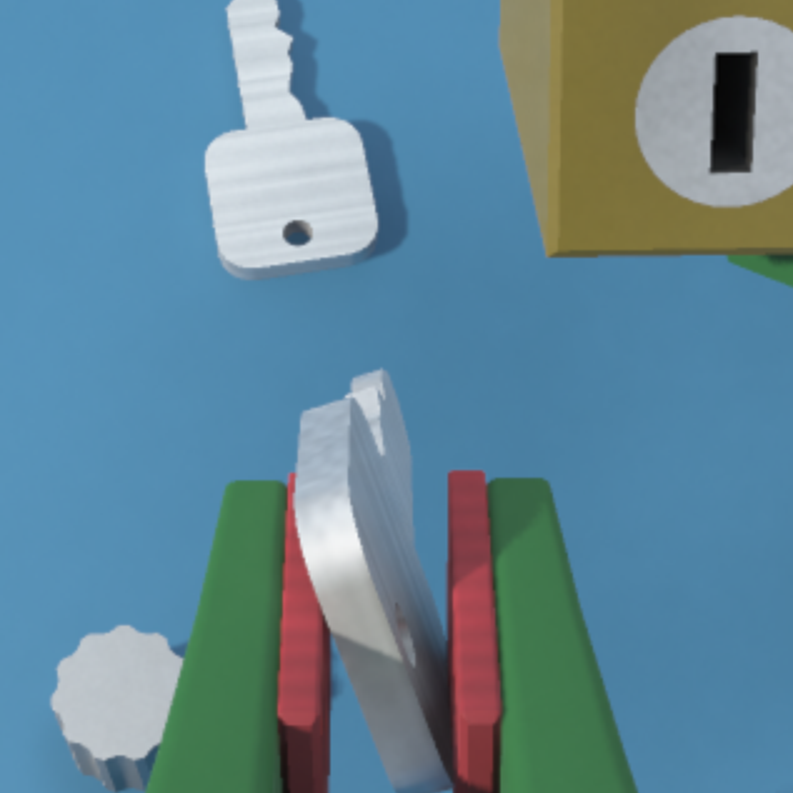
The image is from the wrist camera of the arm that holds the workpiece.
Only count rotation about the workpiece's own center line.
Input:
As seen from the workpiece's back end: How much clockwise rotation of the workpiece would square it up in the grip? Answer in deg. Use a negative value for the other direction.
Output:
+18
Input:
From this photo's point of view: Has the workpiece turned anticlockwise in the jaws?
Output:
Yes
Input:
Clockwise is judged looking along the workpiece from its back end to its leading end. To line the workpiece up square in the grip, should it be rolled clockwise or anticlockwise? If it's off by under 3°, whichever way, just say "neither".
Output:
Clockwise
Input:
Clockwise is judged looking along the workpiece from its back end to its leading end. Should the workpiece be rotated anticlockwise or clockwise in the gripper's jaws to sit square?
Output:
Clockwise
